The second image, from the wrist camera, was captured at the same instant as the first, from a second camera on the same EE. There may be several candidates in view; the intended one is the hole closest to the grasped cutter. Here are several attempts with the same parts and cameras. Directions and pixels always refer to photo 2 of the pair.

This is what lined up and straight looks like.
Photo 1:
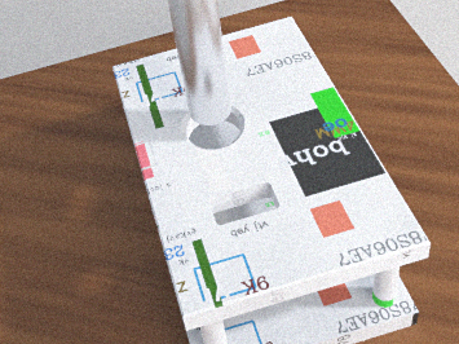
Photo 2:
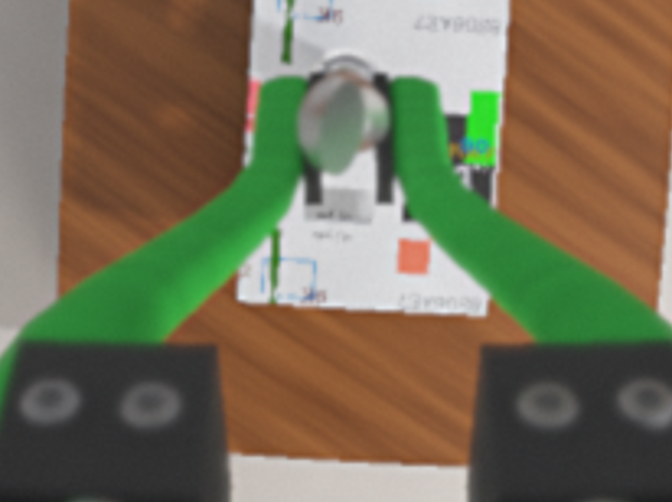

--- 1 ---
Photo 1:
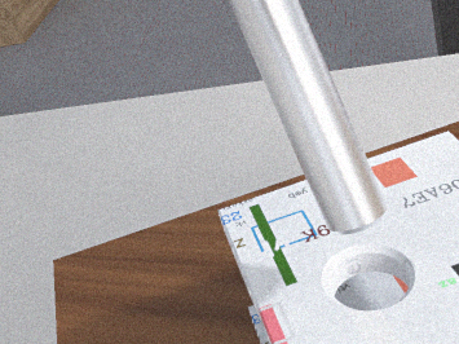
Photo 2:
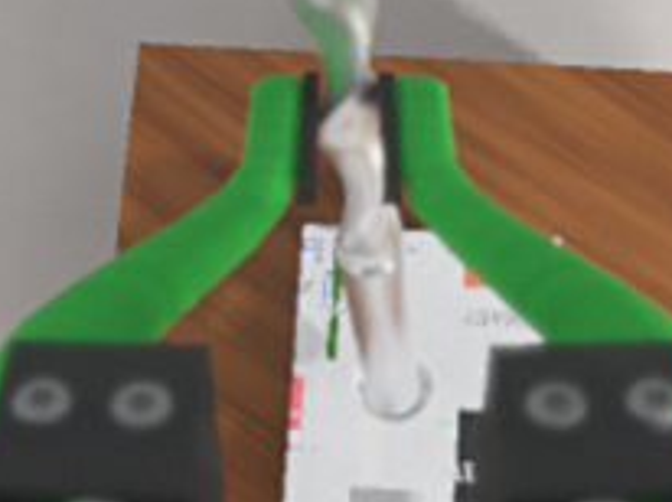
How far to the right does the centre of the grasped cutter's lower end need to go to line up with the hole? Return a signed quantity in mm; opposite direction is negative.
+0.1
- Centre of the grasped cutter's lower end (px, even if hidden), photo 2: (391, 392)
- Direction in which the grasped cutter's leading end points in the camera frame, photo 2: [0.10, 0.64, 0.76]

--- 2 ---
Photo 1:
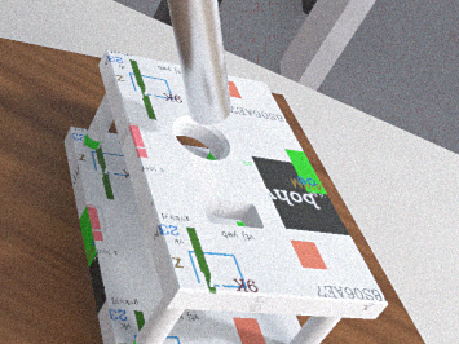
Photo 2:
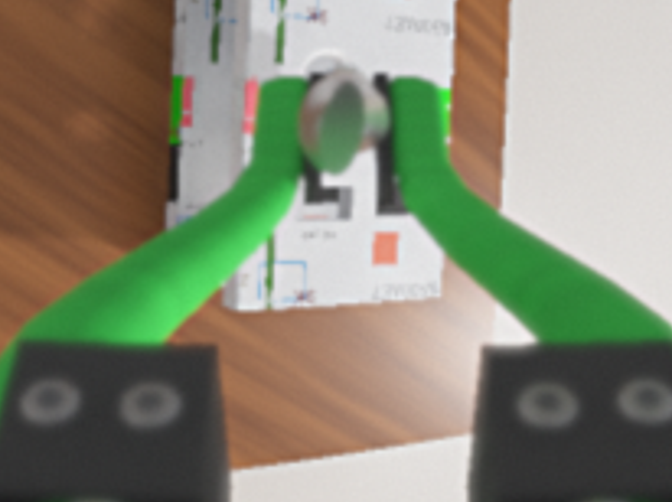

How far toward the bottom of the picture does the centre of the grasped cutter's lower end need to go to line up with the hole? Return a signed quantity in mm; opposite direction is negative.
-0.2
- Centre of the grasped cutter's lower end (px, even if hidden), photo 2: (345, 87)
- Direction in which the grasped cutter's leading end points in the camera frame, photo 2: [0.00, -0.04, 1.00]
